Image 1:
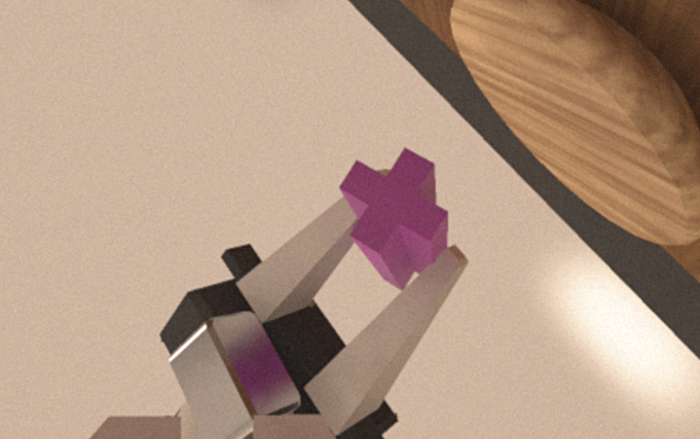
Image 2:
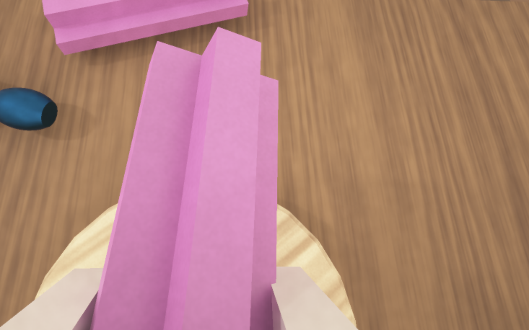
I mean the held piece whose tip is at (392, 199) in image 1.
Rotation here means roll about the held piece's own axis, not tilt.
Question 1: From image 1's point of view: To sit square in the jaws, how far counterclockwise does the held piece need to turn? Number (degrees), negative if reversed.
-20
